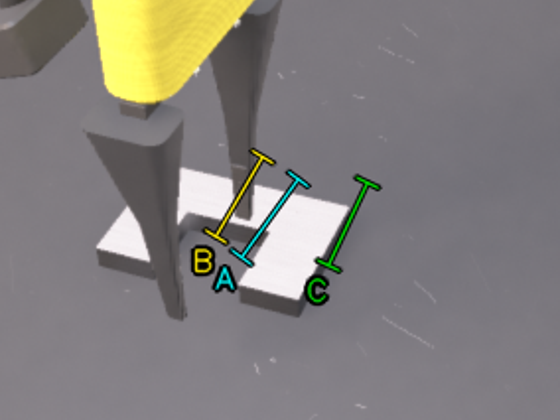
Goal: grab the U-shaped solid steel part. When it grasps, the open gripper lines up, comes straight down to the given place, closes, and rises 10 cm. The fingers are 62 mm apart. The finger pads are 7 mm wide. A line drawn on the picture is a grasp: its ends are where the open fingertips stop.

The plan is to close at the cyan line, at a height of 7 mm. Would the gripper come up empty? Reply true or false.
false
